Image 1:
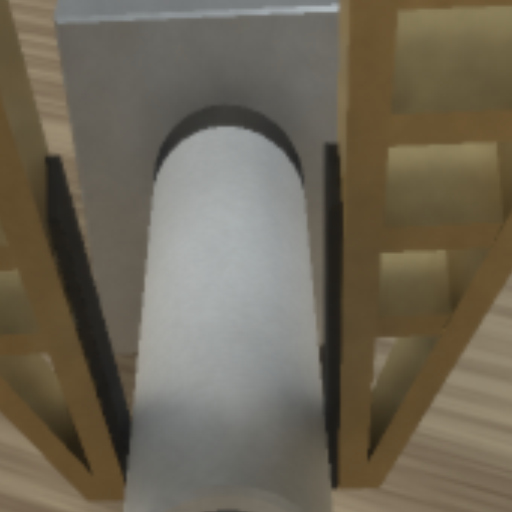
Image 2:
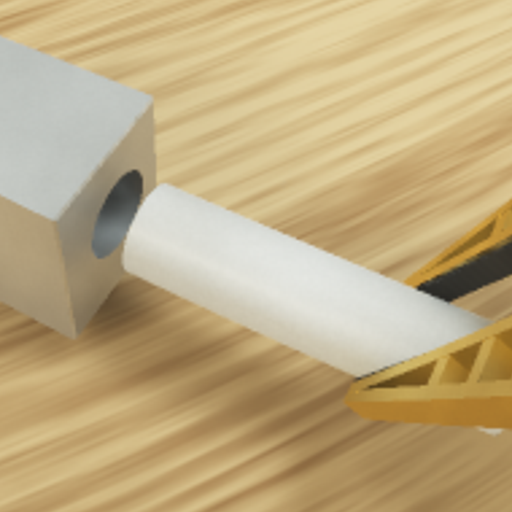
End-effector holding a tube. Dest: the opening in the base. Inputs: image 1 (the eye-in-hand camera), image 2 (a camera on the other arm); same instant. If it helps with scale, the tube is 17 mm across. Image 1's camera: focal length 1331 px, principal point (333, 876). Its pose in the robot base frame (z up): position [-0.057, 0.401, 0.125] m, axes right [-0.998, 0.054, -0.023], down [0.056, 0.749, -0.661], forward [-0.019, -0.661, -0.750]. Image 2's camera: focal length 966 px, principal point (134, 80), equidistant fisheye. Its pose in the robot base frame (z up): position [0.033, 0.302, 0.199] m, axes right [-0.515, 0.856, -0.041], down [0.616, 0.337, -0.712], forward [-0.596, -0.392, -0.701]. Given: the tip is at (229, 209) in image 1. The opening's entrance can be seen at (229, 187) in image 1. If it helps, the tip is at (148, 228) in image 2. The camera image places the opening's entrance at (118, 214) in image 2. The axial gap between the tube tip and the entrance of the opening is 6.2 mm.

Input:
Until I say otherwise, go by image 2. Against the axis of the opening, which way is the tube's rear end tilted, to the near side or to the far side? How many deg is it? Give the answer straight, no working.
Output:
0.0 deg
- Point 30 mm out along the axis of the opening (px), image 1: (230, 309)
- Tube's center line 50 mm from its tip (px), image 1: (229, 452)
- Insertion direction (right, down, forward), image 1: [-0.05, -0.75, 0.66]
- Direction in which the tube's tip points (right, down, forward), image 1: [-0.05, -0.75, 0.66]
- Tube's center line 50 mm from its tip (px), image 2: (413, 344)
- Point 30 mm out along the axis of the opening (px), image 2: (270, 282)
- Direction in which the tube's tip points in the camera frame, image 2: [-0.85, -0.34, 0.39]
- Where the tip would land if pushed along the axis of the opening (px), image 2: (118, 214)
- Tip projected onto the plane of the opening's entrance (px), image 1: (229, 186)
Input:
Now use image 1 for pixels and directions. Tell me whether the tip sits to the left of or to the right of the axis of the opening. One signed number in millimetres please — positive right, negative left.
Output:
0.0
